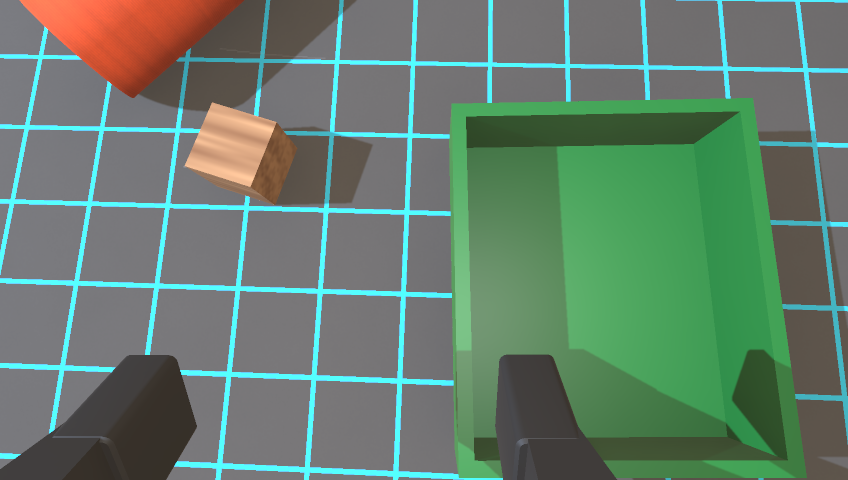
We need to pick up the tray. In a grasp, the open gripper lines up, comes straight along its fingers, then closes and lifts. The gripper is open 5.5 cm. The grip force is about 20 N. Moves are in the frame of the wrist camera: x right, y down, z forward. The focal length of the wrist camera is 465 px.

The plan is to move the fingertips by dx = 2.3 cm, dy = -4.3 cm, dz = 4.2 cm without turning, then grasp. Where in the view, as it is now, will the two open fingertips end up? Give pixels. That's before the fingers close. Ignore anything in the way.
(352, 181) and (557, 178)

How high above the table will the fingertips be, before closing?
3.2 cm

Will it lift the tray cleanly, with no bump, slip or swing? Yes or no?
No
